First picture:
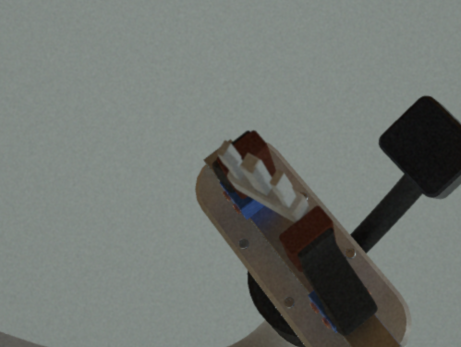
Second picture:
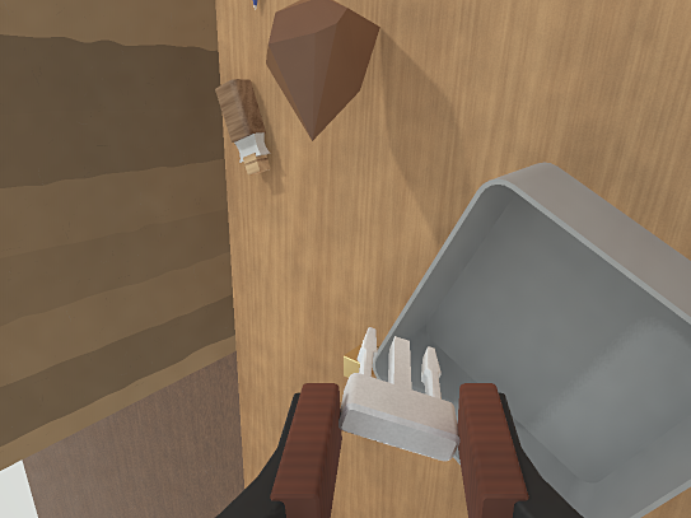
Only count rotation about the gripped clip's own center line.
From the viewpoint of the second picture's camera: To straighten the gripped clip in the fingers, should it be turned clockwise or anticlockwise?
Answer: Anticlockwise
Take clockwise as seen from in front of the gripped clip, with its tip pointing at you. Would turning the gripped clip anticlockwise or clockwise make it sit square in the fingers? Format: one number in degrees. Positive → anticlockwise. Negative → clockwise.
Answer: -20.3
